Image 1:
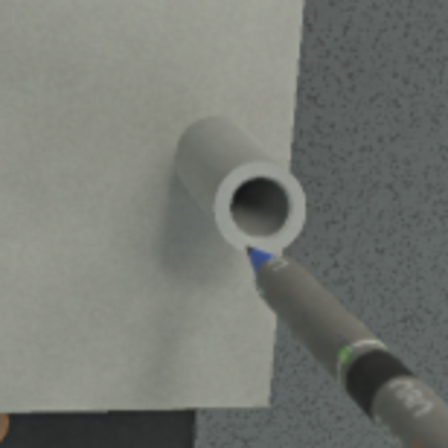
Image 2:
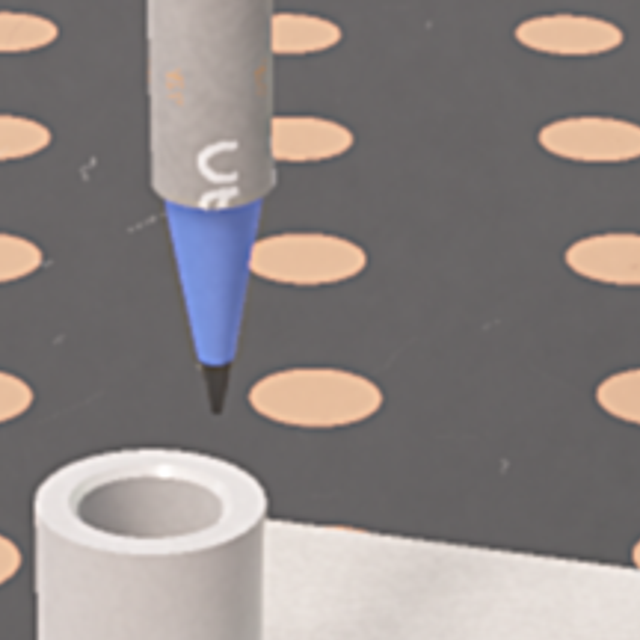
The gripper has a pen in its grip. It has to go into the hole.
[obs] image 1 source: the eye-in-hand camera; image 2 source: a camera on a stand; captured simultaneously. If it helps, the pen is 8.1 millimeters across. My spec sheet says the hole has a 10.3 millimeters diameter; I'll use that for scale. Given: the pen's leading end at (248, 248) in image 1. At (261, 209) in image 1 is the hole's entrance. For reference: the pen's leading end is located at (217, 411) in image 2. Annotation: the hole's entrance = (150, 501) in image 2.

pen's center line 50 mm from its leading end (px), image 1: (353, 356)
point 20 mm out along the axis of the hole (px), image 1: (297, 251)
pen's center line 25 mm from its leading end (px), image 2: (211, 80)
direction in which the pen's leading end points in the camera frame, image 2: [-0.01, 0.85, 0.53]
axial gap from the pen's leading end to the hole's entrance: 4.9 mm
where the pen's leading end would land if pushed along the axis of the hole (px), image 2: (216, 475)
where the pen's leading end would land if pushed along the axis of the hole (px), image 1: (239, 237)
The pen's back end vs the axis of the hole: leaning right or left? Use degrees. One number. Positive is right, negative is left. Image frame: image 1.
0.9
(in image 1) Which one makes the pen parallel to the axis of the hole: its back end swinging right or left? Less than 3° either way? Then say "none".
none
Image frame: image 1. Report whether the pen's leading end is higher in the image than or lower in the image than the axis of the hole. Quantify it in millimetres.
lower, 4.2 mm
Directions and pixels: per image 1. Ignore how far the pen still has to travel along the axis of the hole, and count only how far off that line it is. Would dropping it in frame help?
No
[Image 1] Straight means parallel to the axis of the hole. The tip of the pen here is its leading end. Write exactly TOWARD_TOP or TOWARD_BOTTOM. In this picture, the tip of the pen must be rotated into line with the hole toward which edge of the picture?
TOWARD_TOP
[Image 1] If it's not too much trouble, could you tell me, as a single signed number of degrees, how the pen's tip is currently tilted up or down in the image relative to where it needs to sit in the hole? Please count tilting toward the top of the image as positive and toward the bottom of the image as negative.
-3.3°
